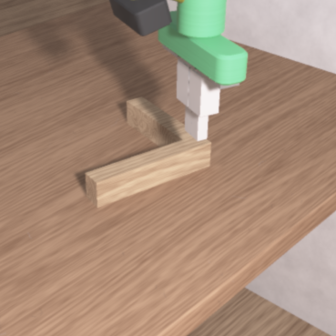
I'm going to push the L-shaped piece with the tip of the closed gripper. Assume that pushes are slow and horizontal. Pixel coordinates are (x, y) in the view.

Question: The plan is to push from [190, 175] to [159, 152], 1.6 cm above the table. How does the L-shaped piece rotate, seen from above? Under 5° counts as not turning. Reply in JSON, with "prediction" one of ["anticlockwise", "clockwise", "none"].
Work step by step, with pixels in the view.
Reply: In the view, it goes mostly left.
The center of mass is at [155, 150].
The push's line passes through the center of mass.
Pushing left, through the center of mass, slides it with almost no turn.
Answer: {"prediction": "none"}
